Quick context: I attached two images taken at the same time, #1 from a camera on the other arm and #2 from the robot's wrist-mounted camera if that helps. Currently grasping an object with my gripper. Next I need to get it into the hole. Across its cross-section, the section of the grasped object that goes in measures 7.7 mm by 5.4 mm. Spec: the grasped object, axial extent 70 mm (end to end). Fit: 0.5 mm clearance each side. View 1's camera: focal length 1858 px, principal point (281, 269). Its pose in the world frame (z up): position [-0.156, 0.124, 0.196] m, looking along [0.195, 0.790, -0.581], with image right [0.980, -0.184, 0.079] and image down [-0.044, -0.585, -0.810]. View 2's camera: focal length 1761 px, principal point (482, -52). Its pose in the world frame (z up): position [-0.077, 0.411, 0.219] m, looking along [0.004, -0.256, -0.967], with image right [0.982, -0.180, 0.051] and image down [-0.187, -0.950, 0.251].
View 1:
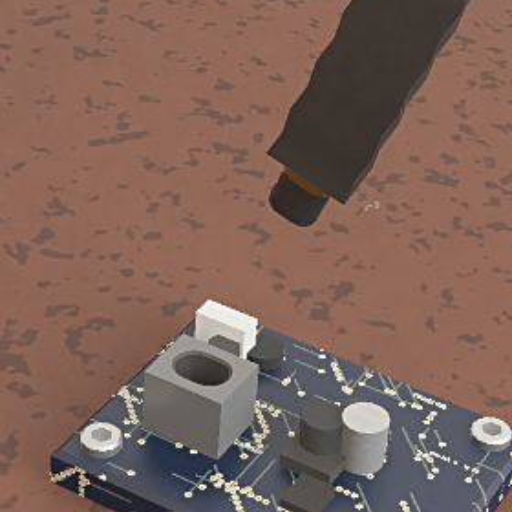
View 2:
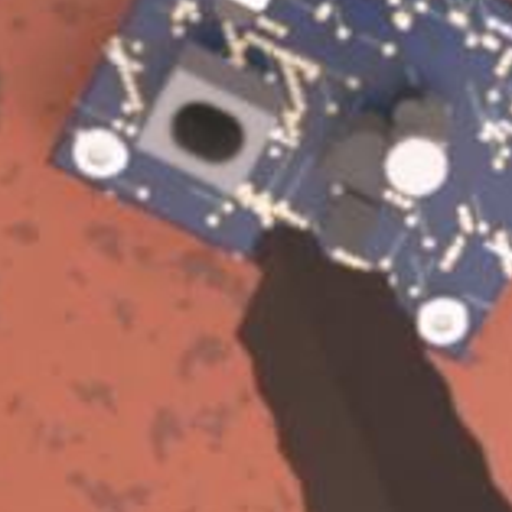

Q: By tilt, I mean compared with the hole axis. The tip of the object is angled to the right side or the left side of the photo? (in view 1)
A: It is angled to the left side.
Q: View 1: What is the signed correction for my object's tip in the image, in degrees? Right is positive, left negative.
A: 18°
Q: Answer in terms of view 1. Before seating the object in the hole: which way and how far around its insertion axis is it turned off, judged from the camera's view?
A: counterclockwise 5°
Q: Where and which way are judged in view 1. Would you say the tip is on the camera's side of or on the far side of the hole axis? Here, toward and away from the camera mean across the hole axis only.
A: Camera's side
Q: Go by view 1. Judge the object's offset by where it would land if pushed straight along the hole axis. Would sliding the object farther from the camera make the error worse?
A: No
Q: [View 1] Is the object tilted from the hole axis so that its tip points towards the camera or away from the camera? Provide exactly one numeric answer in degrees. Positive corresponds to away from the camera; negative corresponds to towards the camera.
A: +10
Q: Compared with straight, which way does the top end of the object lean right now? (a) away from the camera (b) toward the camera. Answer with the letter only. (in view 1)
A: b
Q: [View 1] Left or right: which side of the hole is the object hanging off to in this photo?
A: right
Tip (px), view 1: (292, 208)
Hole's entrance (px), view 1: (202, 368)
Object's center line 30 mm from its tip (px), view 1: (378, 59)
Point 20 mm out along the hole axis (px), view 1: (209, 261)
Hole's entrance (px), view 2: (206, 132)
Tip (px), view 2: (285, 246)
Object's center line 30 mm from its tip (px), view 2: (371, 430)
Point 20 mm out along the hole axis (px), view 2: (188, 196)
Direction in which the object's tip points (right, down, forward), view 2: [-0.35, -0.41, 0.84]
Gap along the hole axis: 31 mm
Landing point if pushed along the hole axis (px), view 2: (300, 140)
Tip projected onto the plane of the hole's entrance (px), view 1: (275, 377)
